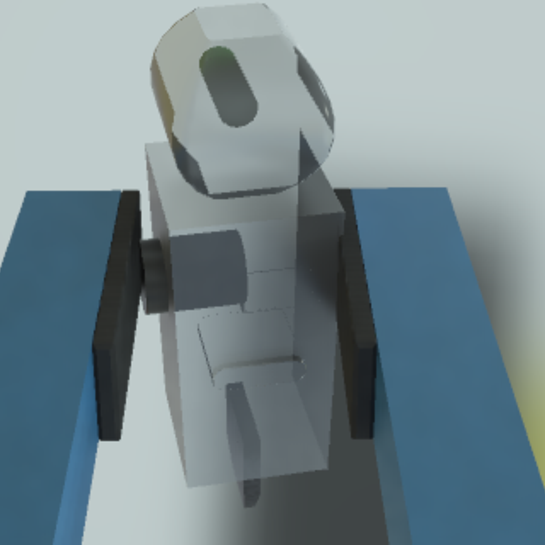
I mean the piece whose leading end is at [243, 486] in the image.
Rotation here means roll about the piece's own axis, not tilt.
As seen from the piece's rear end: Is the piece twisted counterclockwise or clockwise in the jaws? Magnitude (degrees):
11° counterclockwise

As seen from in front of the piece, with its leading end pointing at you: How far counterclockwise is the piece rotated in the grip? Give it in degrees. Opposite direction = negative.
-11

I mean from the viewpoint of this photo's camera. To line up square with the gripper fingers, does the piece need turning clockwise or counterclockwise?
Clockwise
